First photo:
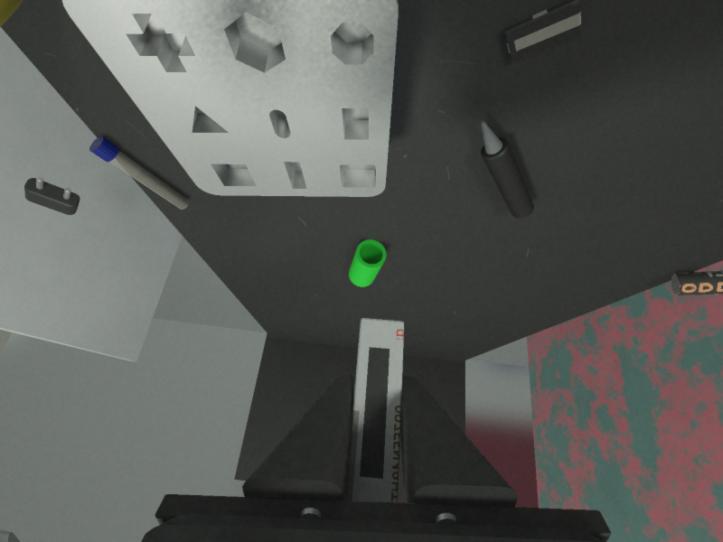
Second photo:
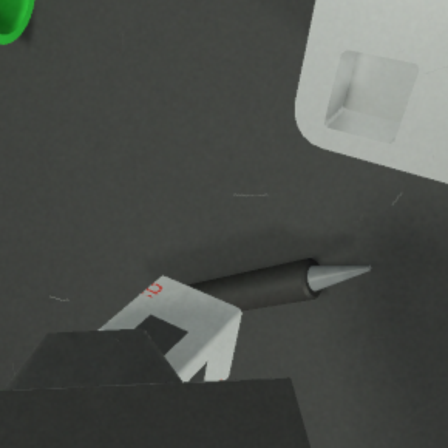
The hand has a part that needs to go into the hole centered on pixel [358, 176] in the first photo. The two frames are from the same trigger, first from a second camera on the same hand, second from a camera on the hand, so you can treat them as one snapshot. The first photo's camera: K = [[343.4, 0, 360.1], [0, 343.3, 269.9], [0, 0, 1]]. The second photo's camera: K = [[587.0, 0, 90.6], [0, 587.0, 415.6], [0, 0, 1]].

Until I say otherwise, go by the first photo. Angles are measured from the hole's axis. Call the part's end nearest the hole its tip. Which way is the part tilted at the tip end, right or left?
Right
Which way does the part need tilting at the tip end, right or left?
Left
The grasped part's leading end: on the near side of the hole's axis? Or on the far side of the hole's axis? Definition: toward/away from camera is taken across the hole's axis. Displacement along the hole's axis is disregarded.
Near side
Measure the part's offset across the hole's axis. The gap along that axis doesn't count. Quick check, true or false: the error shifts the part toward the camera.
True
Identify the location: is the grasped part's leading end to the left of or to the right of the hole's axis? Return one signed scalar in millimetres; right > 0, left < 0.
+12.6
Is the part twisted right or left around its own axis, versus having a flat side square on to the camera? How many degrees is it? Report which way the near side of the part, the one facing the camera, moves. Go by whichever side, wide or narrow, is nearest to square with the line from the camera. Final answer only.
Right, 1°
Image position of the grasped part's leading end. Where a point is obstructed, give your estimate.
[381, 324]
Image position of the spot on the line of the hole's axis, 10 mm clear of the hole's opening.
[357, 192]
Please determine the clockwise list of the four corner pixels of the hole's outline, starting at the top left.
[339, 164], [376, 165], [375, 187], [341, 187]
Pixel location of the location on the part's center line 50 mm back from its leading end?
[373, 455]
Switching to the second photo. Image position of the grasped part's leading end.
[197, 326]
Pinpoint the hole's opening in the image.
[368, 98]
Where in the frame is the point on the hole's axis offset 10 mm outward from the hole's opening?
[351, 114]
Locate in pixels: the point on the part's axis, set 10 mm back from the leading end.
[168, 353]
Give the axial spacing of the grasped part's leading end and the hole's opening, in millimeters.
79.7 mm
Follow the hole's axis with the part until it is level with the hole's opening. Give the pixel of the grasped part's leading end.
[363, 151]
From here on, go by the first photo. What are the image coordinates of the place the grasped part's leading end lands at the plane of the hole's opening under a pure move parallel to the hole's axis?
[382, 173]
